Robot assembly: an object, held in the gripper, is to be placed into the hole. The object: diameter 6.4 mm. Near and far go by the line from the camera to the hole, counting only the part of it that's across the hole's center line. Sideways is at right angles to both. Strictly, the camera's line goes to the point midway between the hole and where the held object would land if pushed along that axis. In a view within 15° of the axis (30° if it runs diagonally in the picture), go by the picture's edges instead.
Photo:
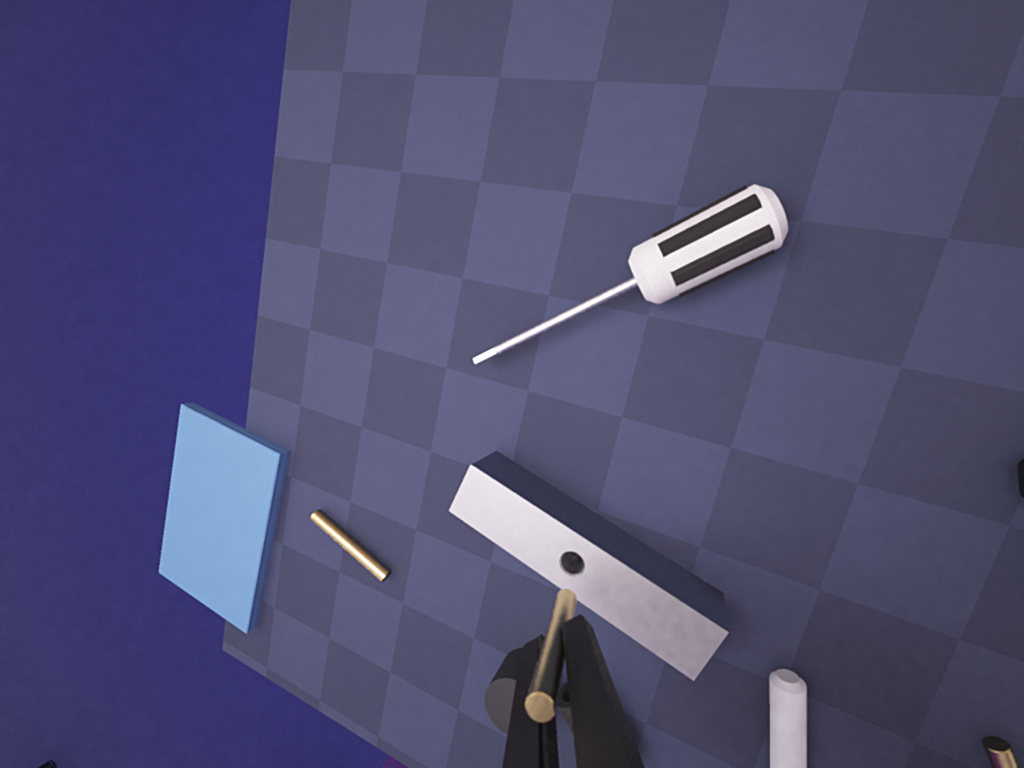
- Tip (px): (566, 598)
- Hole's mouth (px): (571, 563)
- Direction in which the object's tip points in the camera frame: [0.21, -0.01, 0.98]
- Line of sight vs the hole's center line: 30.2 degrees
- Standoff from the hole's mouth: 15.3 mm
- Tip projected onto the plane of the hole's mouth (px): (578, 574)
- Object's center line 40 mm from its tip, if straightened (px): (522, 690)
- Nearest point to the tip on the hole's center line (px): (560, 586)
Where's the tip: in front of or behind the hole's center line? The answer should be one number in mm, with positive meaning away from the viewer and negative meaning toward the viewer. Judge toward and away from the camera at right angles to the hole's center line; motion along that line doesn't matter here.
+2.4
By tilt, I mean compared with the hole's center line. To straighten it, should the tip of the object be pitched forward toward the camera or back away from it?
The tip should be pitched forward toward the camera.
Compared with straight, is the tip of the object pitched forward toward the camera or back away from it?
The tip is pitched back away from the camera.
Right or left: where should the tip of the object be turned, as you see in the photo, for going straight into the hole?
right
